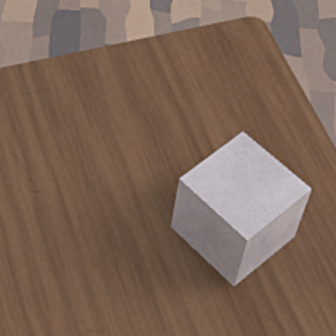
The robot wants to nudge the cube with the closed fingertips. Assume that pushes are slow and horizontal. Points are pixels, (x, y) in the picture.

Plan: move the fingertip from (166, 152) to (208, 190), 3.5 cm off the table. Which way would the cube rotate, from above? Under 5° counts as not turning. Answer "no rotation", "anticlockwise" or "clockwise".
anticlockwise
